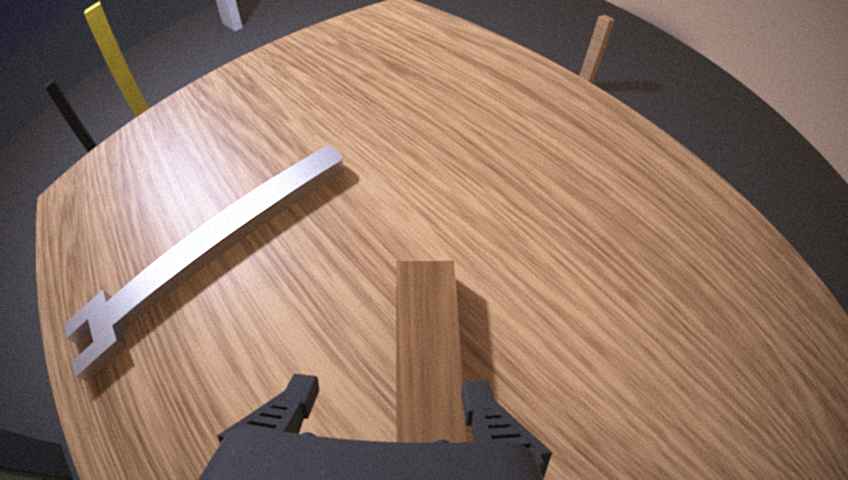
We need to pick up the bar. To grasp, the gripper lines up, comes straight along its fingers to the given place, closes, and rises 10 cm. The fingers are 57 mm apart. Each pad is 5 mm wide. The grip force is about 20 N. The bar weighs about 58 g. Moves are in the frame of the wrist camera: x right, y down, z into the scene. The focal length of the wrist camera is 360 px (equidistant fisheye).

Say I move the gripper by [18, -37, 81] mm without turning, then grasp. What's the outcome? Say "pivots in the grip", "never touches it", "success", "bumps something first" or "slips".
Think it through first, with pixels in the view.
Open fingertips: [383, 274] and [478, 276]
Their height above the table: 31 mm
Way in: clear.
Between the pads: nothing. They close 10 mm to the side of it.
Answer: never touches it

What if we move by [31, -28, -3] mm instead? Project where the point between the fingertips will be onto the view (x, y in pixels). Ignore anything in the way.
[469, 322]

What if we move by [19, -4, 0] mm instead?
[437, 380]

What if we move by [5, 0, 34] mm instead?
[406, 360]

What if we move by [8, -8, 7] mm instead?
[409, 364]

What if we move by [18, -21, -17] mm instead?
[436, 350]

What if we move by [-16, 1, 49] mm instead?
[367, 353]

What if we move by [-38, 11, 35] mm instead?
[322, 377]
